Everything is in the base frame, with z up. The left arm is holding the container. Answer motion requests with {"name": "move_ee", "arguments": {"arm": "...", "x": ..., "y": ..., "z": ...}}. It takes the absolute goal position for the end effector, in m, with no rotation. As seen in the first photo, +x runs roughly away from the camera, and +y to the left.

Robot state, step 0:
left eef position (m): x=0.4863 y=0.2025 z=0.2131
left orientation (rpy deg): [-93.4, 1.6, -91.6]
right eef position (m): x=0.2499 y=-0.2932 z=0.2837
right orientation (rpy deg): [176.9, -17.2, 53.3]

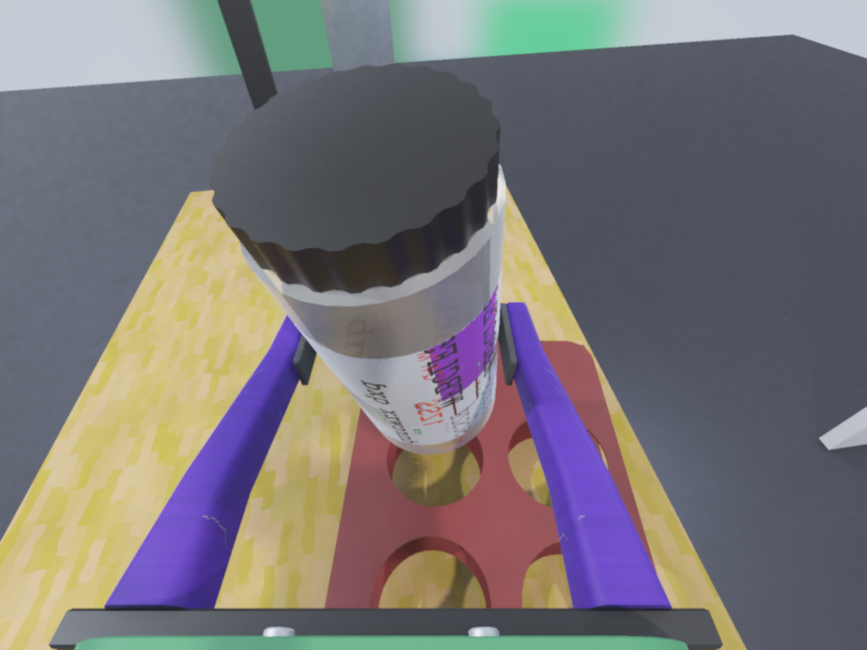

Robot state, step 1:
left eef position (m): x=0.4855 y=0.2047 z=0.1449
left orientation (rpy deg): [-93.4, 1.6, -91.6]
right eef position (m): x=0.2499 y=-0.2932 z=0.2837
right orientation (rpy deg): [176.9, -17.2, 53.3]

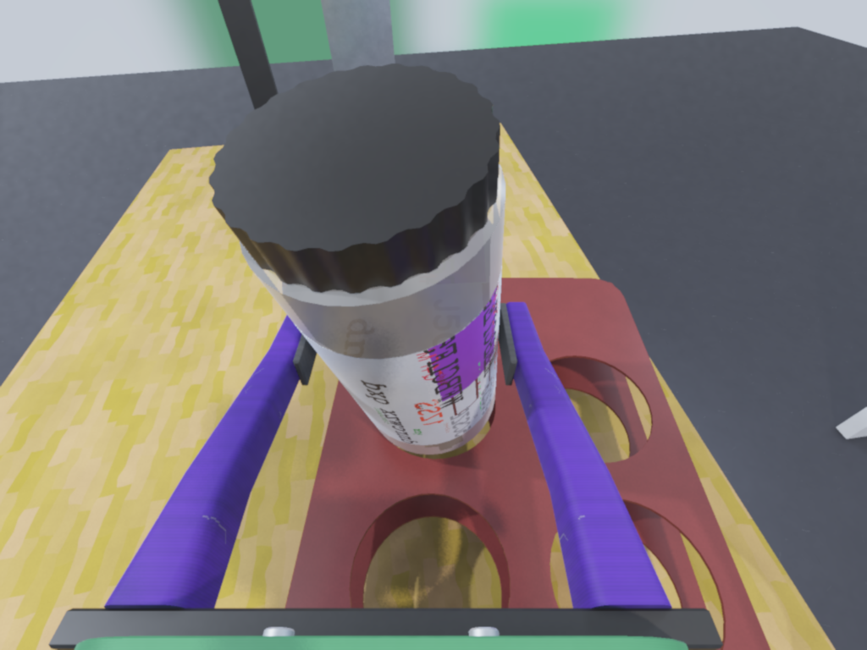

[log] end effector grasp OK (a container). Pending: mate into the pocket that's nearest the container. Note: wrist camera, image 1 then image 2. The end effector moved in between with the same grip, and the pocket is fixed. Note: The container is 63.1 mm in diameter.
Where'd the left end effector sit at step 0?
x=0.4863 y=0.2025 z=0.2131
